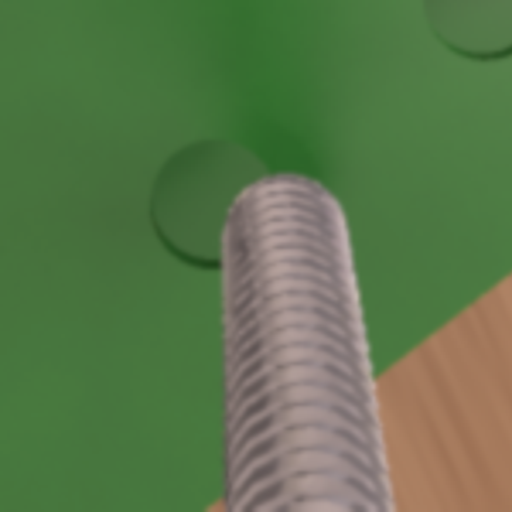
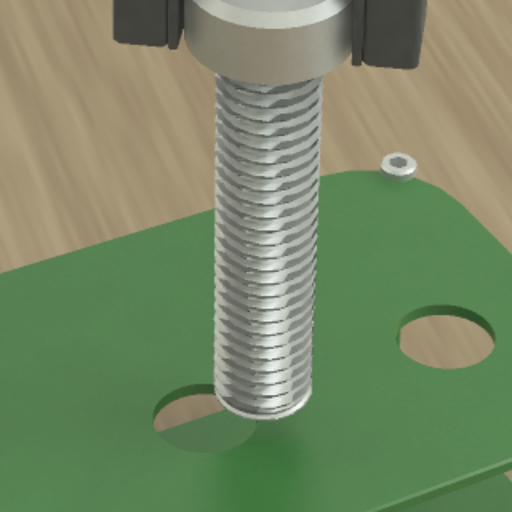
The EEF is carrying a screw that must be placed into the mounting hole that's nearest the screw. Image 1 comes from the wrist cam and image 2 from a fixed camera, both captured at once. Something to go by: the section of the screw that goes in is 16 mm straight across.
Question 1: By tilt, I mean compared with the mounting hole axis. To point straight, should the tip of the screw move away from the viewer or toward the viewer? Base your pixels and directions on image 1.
away
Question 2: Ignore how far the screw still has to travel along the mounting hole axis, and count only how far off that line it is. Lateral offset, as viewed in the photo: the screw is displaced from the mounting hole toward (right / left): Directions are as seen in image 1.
Right
